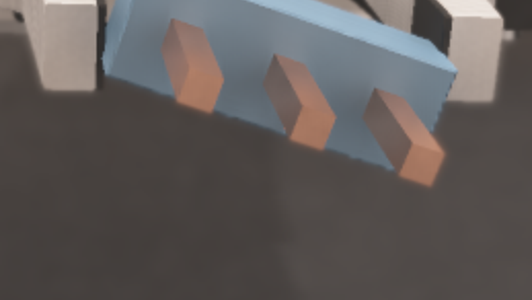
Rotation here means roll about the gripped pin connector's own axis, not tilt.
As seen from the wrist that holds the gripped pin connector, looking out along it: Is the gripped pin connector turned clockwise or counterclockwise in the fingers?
Counterclockwise
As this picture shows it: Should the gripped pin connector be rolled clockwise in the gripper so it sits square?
No
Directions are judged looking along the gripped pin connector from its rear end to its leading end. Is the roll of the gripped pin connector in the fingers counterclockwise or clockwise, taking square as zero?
Counterclockwise
